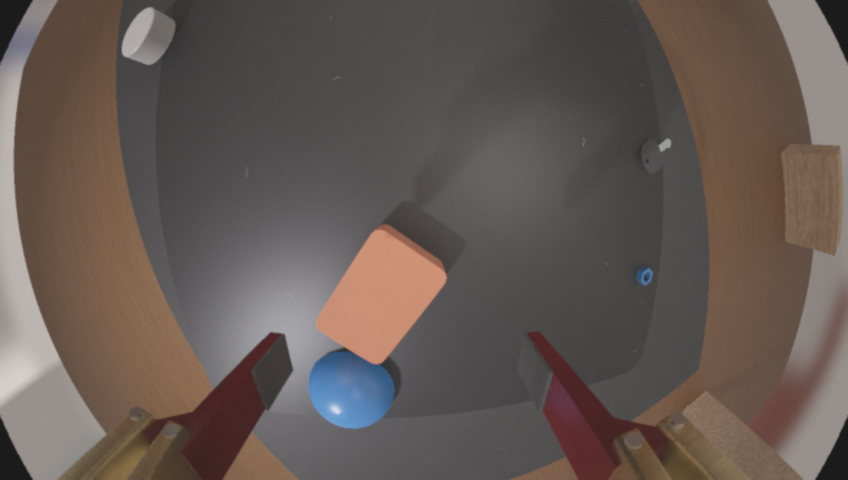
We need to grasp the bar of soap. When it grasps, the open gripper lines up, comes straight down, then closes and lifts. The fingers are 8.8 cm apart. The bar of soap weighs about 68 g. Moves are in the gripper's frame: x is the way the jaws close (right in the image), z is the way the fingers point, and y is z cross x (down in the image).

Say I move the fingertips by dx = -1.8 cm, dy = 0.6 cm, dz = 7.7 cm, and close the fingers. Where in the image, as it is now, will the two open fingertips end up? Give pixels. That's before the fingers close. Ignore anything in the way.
(313, 294) and (450, 294)

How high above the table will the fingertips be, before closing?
1.0 cm

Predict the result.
It's held firmly, and lifts cleanly.
